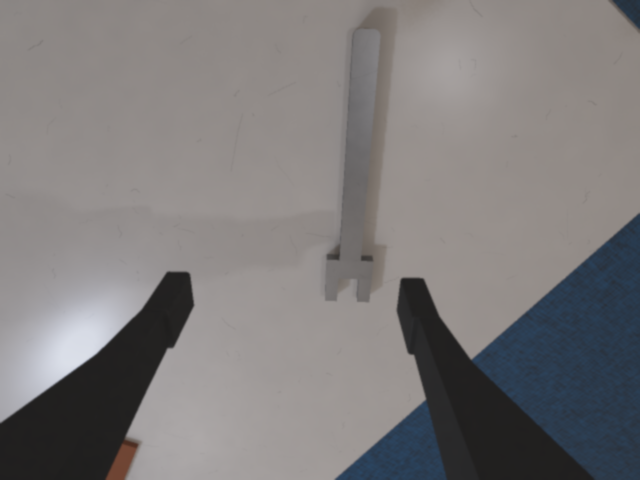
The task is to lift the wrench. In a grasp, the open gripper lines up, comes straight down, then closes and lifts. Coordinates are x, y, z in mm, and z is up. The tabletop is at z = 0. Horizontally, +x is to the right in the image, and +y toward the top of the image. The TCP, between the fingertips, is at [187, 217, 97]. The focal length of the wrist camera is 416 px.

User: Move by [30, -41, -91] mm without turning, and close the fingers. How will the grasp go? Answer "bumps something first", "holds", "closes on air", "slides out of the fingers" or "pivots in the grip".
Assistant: holds

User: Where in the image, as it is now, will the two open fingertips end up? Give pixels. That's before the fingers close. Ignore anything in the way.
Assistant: [281, 269] and [415, 272]
